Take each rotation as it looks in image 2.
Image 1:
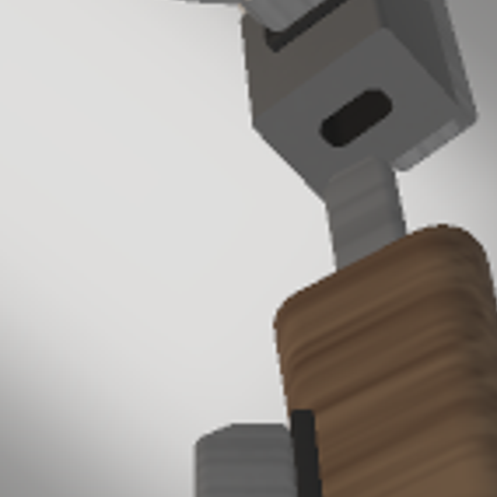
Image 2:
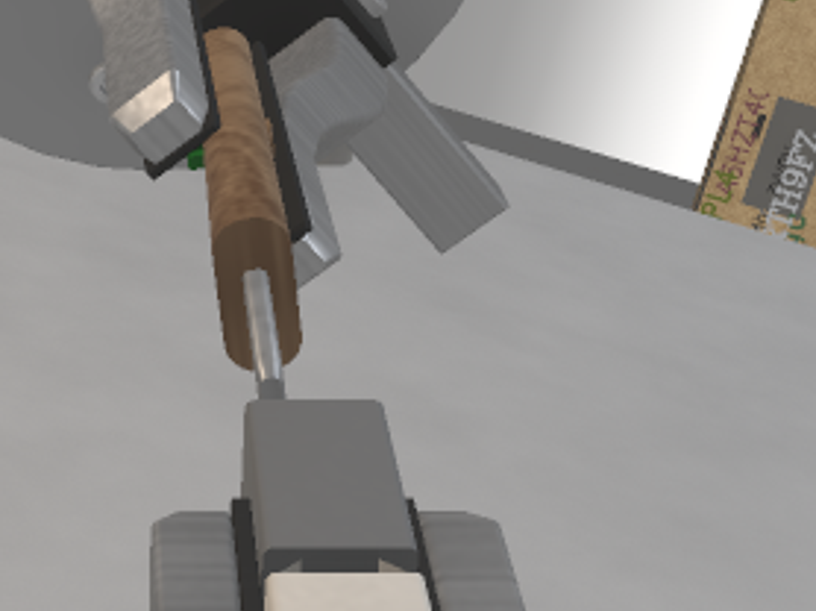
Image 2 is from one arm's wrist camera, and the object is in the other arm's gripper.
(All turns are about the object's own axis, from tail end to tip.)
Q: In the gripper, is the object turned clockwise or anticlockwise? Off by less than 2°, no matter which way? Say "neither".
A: clockwise
